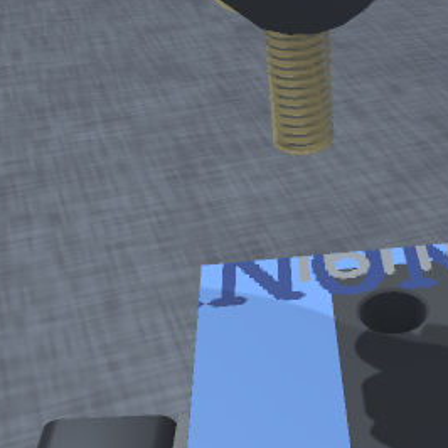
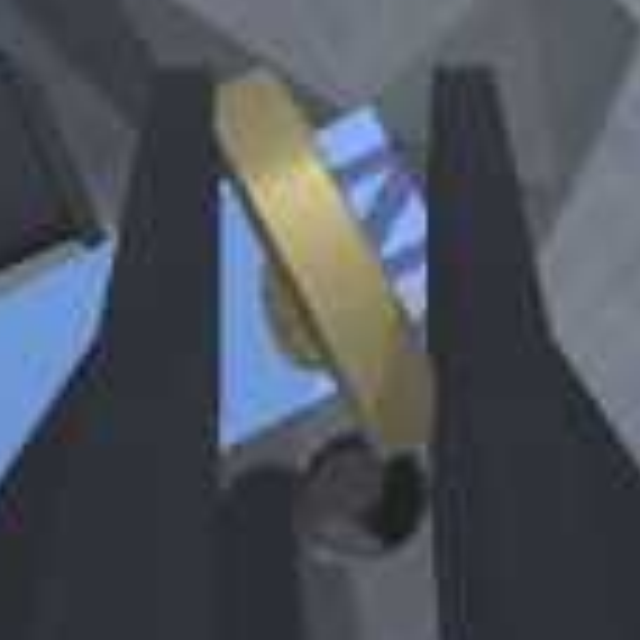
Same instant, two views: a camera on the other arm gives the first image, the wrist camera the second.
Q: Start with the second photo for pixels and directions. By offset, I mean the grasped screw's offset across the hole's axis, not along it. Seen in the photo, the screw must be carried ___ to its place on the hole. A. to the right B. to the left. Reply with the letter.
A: A

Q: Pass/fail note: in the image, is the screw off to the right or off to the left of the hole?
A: Off to the left

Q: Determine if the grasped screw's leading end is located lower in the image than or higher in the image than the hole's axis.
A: Higher

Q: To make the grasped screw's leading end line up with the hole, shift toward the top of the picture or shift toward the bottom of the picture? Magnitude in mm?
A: Down, 7.7 mm
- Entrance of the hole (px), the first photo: (393, 309)
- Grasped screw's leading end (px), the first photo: (303, 141)
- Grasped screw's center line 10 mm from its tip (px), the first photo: (297, 44)
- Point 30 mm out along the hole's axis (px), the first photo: (383, 31)
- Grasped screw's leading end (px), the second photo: (324, 317)
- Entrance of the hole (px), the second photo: (364, 494)
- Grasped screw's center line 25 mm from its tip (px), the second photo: (323, 246)
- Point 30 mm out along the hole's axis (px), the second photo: (372, 452)
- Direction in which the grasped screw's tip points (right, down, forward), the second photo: [0.00, 0.16, 0.99]
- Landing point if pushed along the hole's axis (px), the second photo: (324, 358)
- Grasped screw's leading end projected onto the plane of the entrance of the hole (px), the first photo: (313, 307)
